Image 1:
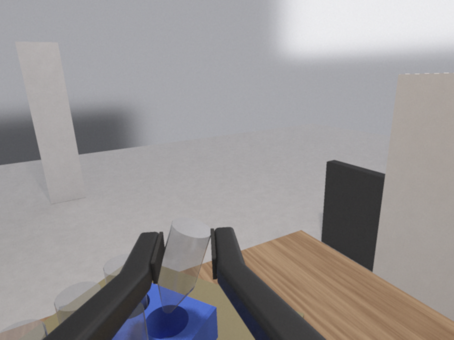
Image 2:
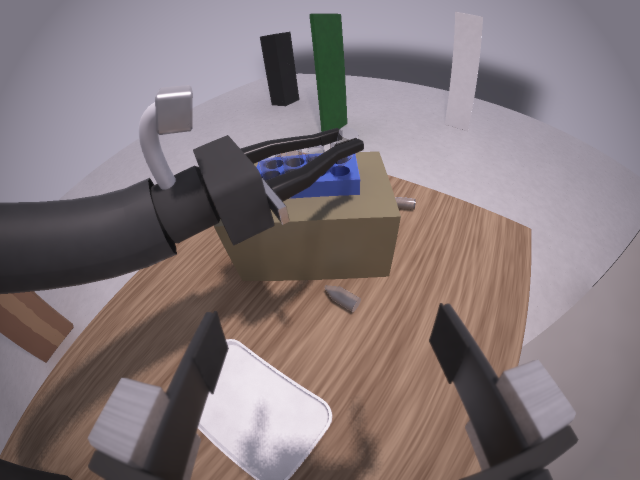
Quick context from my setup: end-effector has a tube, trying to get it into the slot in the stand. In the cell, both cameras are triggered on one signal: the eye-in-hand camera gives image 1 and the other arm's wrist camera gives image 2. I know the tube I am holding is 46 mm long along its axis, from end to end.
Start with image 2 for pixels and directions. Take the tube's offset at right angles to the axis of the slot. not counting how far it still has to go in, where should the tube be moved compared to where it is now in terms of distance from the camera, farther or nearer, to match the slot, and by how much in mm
farther, 0.9 mm

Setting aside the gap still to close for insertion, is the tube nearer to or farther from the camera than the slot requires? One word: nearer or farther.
nearer

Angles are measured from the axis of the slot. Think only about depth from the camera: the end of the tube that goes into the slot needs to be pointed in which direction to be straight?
Toward the camera

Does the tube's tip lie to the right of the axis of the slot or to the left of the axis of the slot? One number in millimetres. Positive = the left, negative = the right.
-0.3
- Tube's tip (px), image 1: (167,309)
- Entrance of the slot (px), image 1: (166,320)
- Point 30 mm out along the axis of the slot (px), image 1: (161,270)
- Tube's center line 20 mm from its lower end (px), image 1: (177,275)
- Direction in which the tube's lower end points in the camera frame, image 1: [-0.29, 0.93, 0.22]
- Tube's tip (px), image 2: (340,165)
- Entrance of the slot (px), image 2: (340,170)
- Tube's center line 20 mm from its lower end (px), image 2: (343,152)
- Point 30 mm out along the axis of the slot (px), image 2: (338,146)
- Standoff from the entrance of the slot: 6.9 mm
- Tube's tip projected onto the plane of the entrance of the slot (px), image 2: (340,171)
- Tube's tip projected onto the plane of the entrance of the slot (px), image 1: (168,320)
